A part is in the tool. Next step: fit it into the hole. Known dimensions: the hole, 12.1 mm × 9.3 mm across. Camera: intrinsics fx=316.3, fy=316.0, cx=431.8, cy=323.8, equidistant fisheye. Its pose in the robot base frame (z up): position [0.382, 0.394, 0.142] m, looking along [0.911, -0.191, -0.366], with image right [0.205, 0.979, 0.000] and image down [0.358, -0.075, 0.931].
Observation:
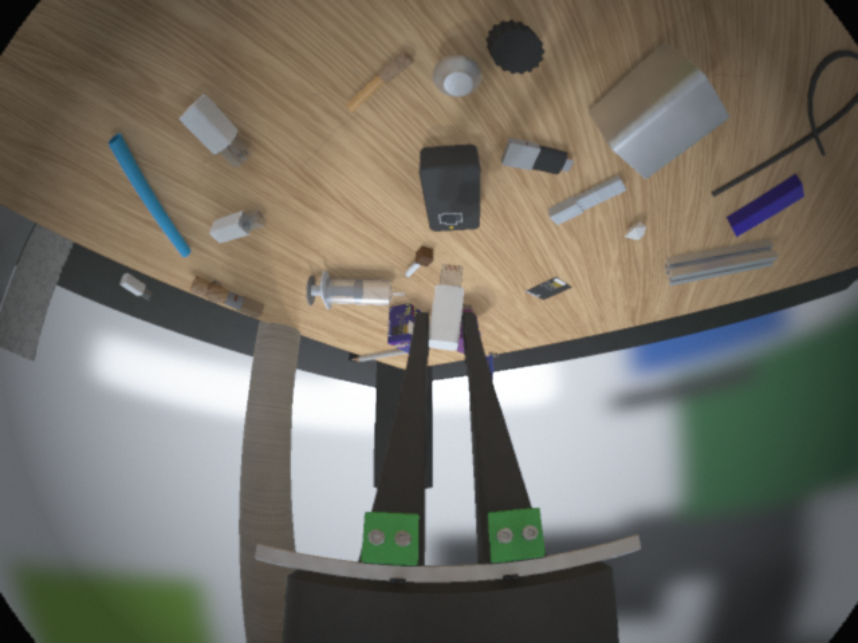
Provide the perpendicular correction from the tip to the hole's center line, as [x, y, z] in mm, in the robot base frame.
[-7.0, 1.1, 0.0]

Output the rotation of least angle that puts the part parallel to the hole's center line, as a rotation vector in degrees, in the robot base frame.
[-7, 1, 0]

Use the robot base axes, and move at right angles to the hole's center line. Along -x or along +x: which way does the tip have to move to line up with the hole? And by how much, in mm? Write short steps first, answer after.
Move right ≈ 0.1 mm, along [0.13, 0.99, 0.00]
Move to the far side ≈ -7.1 mm, along [0.99, -0.13, 0.00]
x: 0.1 × 0.13 + -7.1 × 0.99 = -7.0 mm
Final answer: 7.0 mm -x

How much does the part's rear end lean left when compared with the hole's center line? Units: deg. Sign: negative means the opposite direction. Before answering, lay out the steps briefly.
Tip at (452, 267)
30 mm back along its center line: (446, 316)
If it were straight, that would be at (453, 317)
The difference has a component of 7.6 px left
At about 1.93 px/mm, that's 7.6 / 1.93 = 3.9 mm
Its rear end leans asin(3.9 / 30) = 7° that way, so its tip points right
Final answer: +7

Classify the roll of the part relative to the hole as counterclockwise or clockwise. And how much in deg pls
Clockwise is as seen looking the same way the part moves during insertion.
6° clockwise

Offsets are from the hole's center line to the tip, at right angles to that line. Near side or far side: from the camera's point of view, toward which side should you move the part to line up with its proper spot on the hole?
Near side

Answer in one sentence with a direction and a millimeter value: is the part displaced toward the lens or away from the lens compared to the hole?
It is displaced 7.1 mm away from the lens.

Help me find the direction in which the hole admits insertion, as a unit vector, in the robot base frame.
[0.00, 0.00, -1.00]

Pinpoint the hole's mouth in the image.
(450, 218)

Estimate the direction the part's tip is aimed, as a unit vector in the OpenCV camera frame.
[0.13, -0.92, 0.36]

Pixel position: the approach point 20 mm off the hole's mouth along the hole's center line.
(451, 245)

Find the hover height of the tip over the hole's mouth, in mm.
30.3

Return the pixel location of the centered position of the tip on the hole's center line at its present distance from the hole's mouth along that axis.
(452, 260)

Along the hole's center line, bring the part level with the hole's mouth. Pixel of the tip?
(450, 225)
